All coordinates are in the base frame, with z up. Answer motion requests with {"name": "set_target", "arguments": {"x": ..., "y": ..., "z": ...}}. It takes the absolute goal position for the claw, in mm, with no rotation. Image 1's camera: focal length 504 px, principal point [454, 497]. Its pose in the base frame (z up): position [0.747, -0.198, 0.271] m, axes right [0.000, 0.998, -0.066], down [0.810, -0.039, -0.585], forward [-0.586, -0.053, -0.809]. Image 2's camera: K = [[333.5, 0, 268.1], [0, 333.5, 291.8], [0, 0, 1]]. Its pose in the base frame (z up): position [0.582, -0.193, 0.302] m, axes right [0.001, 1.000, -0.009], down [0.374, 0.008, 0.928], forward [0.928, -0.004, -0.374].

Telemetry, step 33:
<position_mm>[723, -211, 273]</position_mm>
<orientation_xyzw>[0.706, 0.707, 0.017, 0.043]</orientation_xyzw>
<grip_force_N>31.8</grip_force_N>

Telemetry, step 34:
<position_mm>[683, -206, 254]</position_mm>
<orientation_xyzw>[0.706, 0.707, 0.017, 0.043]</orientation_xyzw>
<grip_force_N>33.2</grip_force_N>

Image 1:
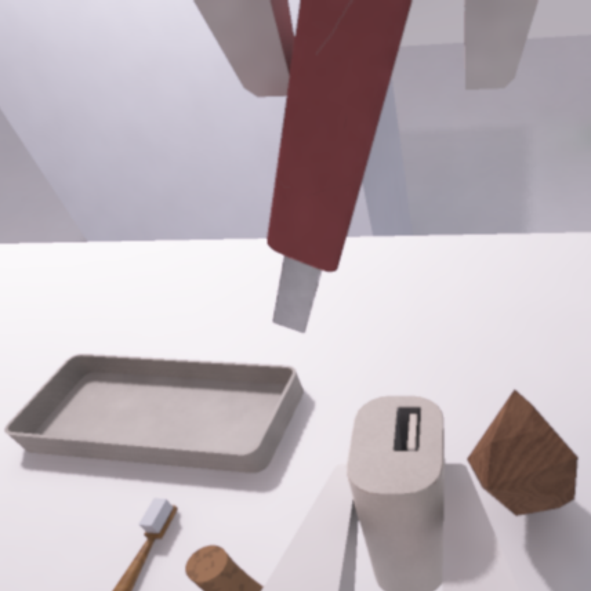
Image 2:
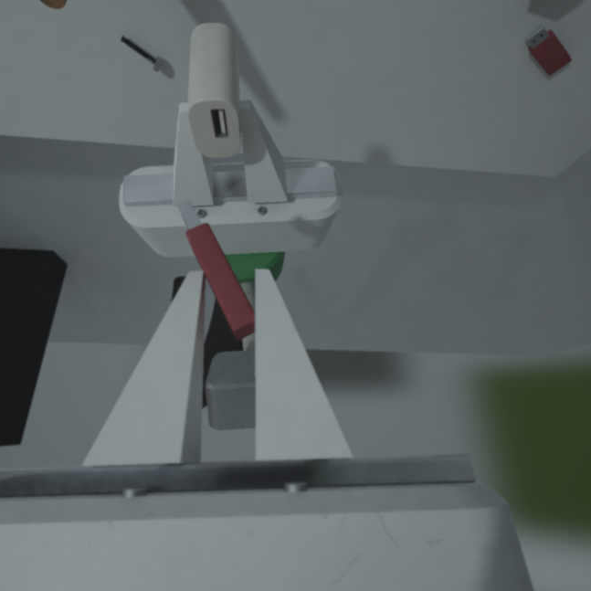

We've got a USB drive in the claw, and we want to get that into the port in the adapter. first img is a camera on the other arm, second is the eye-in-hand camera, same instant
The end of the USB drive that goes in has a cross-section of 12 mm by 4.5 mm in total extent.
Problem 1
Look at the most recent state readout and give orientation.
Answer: [0.706, 0.707, 0.017, 0.043]
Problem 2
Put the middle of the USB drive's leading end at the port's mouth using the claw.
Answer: {"name": "set_target", "arguments": {"x": 676, "y": -195, "z": 220}}
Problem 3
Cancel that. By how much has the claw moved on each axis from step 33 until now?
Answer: [-40, 5, -19]
